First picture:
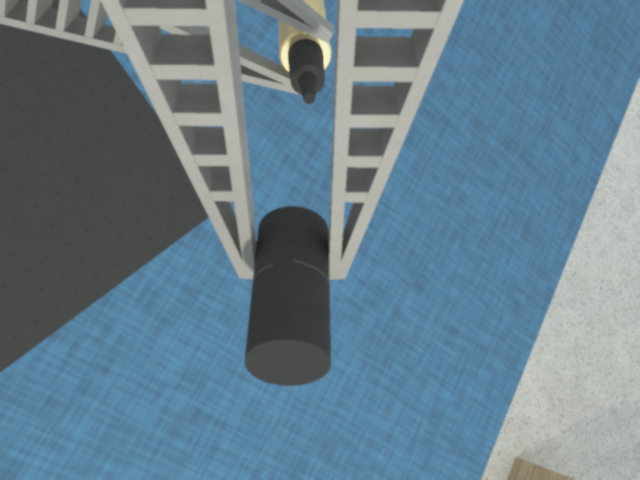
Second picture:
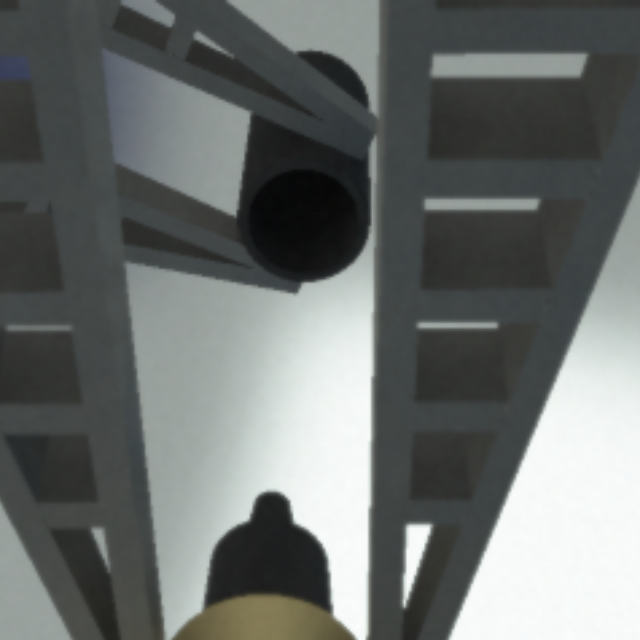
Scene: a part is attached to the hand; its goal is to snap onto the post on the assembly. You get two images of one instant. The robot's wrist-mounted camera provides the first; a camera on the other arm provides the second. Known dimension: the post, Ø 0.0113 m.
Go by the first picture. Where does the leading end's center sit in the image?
x=293, y=230
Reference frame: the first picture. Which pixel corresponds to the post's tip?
x=309, y=98
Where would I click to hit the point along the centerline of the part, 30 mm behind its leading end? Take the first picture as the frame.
x=288, y=348
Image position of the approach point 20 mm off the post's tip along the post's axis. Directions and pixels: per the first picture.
x=313, y=141
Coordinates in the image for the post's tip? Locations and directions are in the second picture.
x=272, y=506
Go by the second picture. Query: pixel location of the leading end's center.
x=303, y=222
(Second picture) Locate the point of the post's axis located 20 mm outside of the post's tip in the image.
x=276, y=398
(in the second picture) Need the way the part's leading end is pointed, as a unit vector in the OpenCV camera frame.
[-0.02, 0.66, -0.75]
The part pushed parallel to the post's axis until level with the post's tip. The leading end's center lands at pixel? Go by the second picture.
x=300, y=454
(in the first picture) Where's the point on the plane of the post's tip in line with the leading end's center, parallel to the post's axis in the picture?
x=288, y=99
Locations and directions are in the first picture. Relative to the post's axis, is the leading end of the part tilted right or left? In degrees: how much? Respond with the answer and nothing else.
right, 3.4°
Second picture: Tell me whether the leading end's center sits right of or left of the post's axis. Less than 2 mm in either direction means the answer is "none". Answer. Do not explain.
right
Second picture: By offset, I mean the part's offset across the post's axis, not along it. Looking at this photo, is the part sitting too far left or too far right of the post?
It's sitting too far right.
